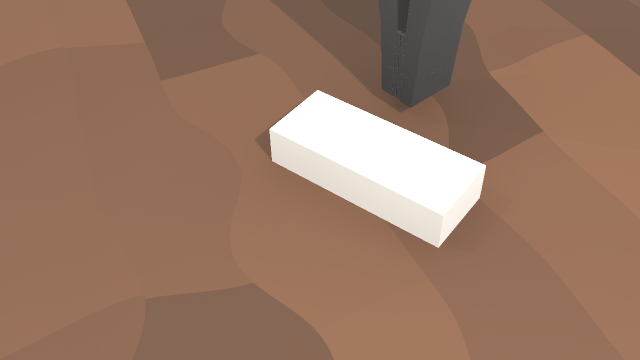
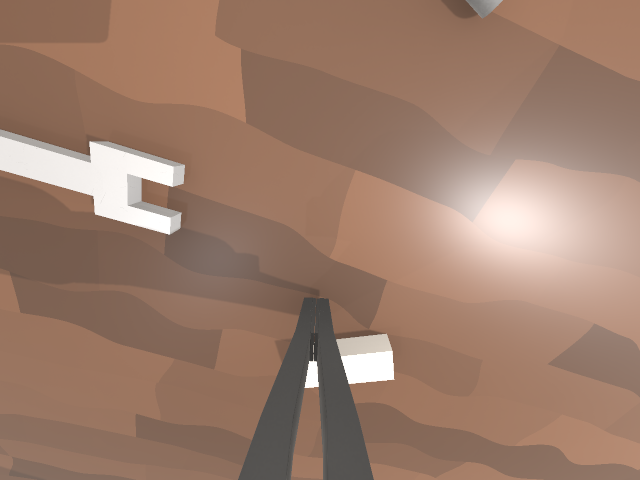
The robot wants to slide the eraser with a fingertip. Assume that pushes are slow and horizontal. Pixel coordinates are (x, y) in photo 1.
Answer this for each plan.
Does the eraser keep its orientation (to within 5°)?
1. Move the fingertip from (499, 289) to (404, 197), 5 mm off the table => Yes.
